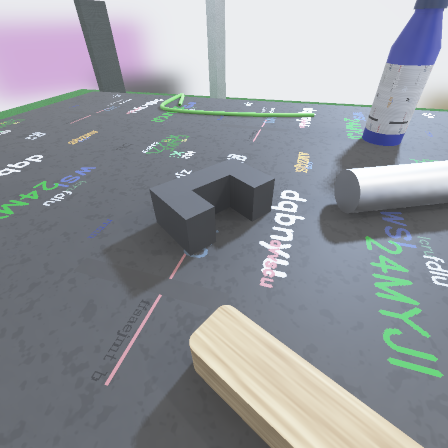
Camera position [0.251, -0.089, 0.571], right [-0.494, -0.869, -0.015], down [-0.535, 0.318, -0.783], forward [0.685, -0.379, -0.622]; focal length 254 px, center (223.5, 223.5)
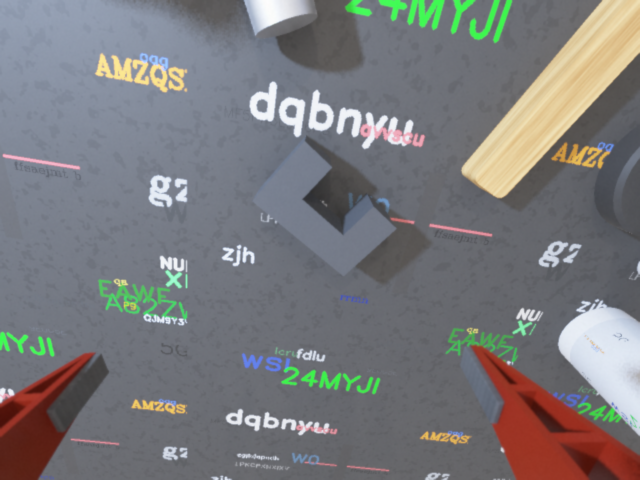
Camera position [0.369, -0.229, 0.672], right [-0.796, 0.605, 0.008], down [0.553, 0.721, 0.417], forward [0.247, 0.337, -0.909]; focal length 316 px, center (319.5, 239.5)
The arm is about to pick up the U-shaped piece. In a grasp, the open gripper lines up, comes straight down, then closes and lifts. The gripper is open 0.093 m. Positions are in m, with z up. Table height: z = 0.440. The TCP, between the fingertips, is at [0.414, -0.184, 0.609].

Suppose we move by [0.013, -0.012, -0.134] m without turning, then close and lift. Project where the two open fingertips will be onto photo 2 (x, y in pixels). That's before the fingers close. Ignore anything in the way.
[204, 200] and [348, 197]

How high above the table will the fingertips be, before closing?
0.035 m

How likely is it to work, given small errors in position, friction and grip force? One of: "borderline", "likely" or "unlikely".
unlikely
